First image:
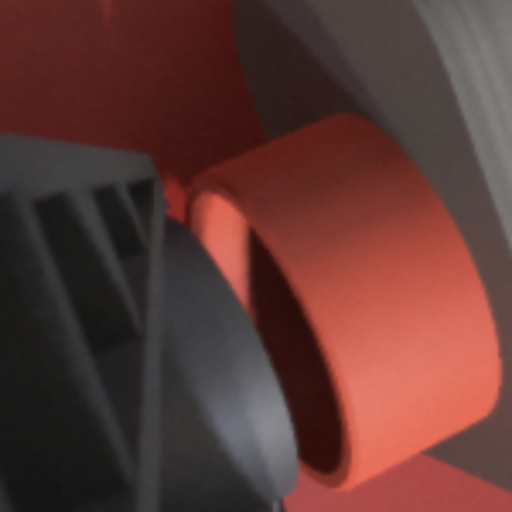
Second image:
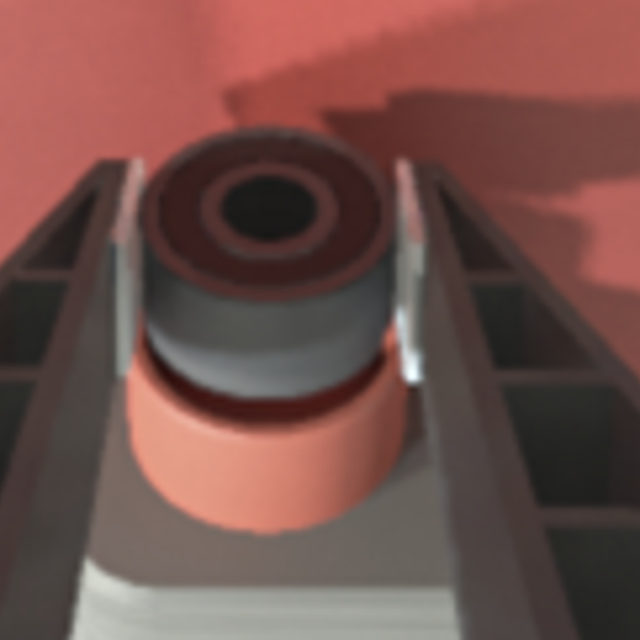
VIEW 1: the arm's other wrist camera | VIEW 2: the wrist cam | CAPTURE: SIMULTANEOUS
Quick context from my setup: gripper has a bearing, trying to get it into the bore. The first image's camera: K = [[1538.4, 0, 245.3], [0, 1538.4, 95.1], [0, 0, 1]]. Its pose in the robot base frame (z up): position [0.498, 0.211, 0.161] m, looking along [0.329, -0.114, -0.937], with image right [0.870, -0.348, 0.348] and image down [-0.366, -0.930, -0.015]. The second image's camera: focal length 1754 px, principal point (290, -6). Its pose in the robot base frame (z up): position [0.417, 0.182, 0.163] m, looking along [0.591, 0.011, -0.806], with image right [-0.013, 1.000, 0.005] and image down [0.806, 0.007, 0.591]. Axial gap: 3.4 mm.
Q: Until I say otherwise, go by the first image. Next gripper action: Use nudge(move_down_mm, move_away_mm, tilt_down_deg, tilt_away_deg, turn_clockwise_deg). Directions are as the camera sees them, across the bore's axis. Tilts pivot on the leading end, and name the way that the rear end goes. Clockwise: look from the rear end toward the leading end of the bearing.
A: nudge(0.0, 0.1, 0, 0, 0)
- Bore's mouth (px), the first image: (262, 333)
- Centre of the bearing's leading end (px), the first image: (220, 354)
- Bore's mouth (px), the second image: (268, 327)
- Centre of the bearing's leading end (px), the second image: (268, 300)
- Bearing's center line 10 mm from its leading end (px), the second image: (269, 213)
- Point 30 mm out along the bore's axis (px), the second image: (270, 51)
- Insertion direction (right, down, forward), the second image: [-0.01, 0.81, 0.59]
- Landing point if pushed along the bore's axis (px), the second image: (268, 328)
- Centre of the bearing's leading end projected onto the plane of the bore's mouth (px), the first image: (263, 333)
